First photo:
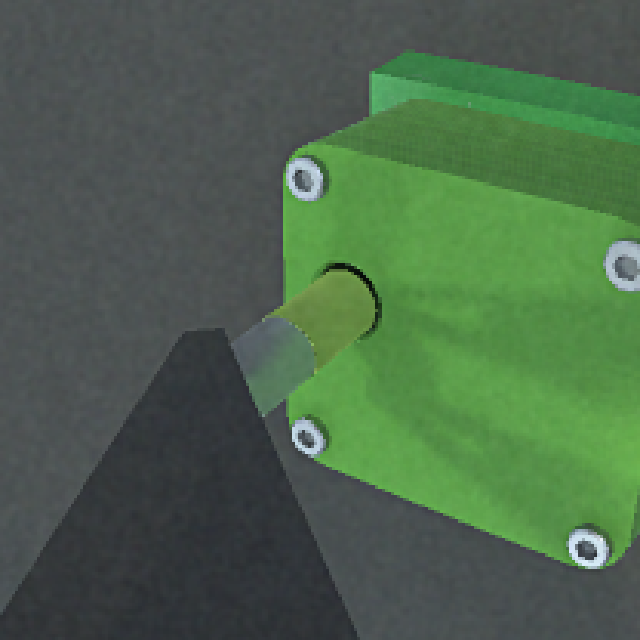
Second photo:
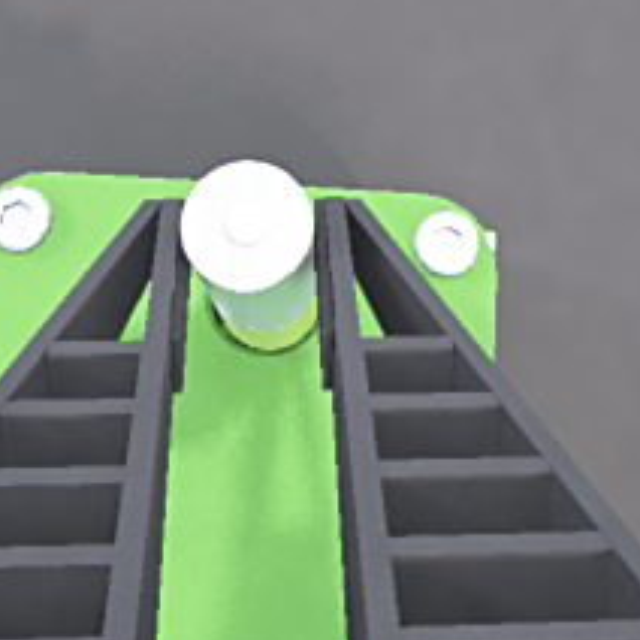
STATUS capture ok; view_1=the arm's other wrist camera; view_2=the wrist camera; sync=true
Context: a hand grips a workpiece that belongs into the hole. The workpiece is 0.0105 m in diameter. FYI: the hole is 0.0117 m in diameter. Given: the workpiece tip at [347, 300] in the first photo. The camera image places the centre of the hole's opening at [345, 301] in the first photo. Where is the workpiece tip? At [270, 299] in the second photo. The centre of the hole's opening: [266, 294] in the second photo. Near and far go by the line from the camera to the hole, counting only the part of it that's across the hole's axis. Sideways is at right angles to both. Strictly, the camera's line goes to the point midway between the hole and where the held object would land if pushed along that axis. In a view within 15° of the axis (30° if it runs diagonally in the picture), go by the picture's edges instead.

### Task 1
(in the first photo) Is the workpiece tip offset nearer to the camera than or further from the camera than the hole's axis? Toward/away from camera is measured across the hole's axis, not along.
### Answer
Nearer

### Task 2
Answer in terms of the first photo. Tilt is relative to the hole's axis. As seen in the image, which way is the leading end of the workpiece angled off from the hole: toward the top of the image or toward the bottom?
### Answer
top

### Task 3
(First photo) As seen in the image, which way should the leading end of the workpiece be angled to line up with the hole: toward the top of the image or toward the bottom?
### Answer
bottom
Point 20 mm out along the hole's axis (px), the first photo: [262, 354]
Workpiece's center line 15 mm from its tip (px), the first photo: [291, 345]
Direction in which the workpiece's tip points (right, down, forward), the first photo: [0.54, -0.40, 0.74]
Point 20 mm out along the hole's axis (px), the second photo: [265, 254]
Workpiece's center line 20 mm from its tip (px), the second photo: [260, 270]
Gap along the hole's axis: 0.4 mm
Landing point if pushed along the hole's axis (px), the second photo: [270, 300]
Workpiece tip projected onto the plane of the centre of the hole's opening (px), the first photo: [349, 299]

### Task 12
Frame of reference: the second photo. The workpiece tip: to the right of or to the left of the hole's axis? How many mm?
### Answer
Right, 0.4 mm

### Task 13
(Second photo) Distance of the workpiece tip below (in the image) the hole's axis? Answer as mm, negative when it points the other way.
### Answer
0.7
